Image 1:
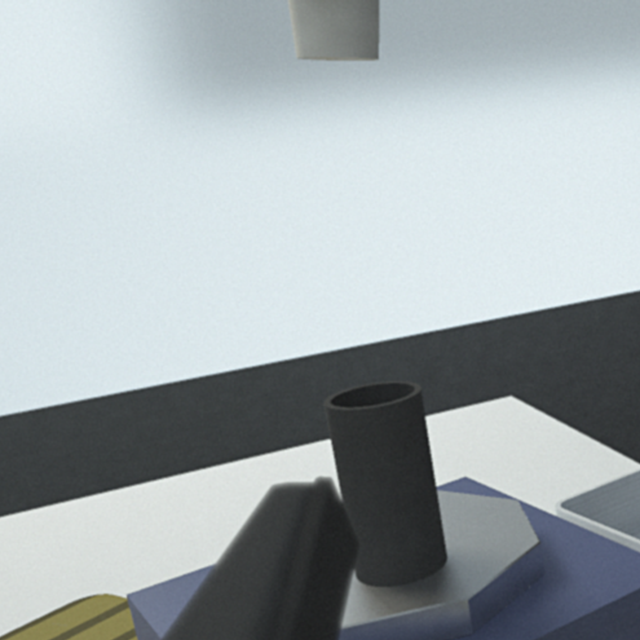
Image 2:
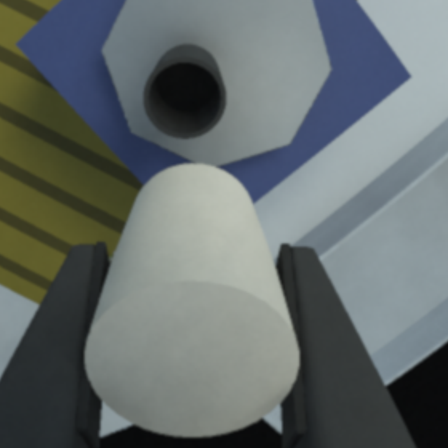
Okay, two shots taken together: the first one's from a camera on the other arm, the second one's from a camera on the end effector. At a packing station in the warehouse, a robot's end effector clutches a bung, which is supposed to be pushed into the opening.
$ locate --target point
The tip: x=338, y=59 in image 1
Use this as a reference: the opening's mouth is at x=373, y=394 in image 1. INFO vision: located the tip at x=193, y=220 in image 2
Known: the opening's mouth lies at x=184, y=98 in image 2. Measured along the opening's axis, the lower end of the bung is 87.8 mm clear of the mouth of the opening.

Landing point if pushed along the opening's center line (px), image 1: x=392, y=390

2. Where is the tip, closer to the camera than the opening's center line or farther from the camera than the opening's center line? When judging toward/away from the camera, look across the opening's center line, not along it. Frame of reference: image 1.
Farther

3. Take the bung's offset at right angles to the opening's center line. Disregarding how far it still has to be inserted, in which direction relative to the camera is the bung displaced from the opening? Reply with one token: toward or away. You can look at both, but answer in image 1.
away
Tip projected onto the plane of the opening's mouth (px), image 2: x=195, y=113

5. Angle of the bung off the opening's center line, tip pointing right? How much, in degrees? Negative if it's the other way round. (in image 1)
-6
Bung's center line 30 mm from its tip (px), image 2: x=192, y=339
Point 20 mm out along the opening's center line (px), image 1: x=360, y=323
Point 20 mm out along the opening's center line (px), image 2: x=183, y=110
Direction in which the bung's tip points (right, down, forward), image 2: [0.01, -0.40, 0.91]
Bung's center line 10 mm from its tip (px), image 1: x=335, y=17
